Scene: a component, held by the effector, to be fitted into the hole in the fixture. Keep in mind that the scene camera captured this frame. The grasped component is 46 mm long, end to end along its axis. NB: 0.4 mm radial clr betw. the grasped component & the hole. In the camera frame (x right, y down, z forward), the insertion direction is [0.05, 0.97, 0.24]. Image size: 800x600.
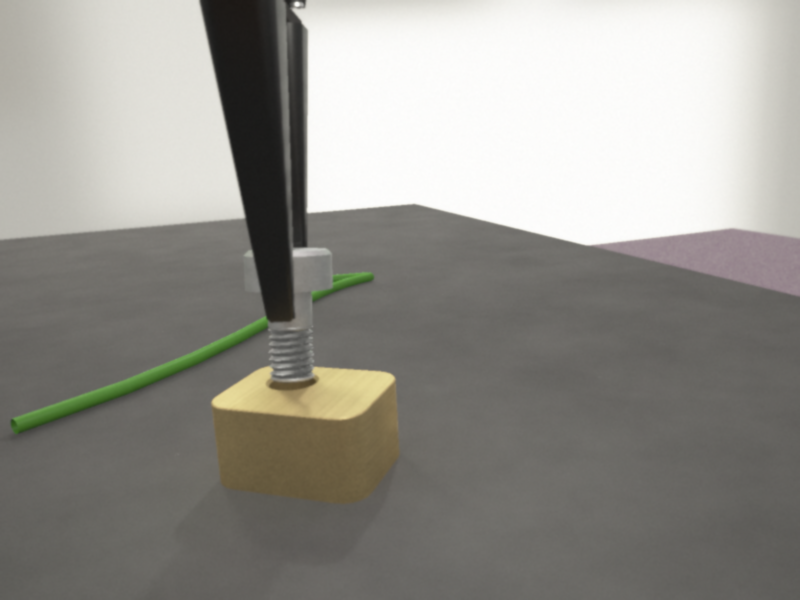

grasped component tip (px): (292, 378)
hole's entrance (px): (292, 381)
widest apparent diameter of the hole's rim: 48 px
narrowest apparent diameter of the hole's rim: 16 px
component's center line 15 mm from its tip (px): (290, 336)
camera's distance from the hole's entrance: 26.2 cm
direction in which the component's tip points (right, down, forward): [0.02, 0.99, 0.12]
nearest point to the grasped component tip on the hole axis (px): (292, 378)
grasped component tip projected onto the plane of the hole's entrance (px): (292, 380)
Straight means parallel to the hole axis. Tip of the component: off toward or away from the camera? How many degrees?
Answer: Toward, 7°
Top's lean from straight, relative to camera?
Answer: 7° away from the camera.
